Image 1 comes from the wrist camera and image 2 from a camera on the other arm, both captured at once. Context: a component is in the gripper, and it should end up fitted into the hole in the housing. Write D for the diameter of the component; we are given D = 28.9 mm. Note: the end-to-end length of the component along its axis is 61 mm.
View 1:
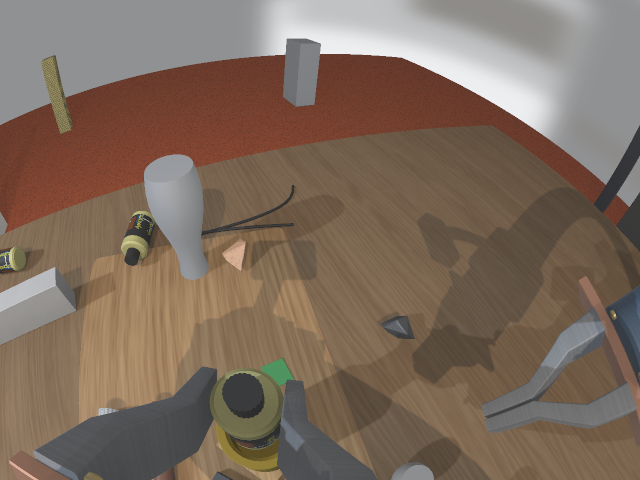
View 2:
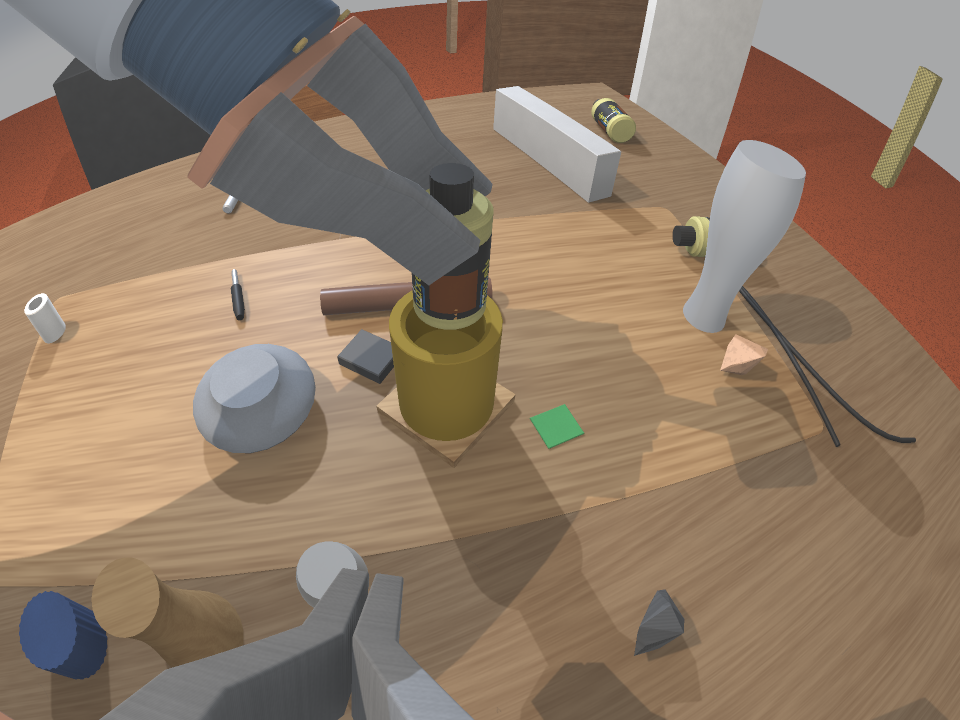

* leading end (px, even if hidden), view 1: (255, 423)
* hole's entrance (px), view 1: (258, 428)
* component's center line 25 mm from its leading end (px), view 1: (251, 413)
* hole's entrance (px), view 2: (445, 319)
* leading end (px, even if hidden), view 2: (449, 306)
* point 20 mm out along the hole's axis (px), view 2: (445, 283)
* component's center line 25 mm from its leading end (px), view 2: (450, 258)
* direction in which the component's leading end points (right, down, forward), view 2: [-0.05, 0.64, 0.77]
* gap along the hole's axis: 6.3 mm
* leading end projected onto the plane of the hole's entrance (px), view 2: (449, 317)
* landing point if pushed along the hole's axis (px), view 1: (256, 425)

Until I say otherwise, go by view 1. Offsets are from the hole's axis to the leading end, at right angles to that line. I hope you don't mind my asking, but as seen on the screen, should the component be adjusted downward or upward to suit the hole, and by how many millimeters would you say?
Downward, 1.4 mm

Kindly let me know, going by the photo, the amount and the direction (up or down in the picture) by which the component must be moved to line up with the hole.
Down, 1.4 mm

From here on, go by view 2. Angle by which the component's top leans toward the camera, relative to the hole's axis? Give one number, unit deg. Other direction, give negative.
0
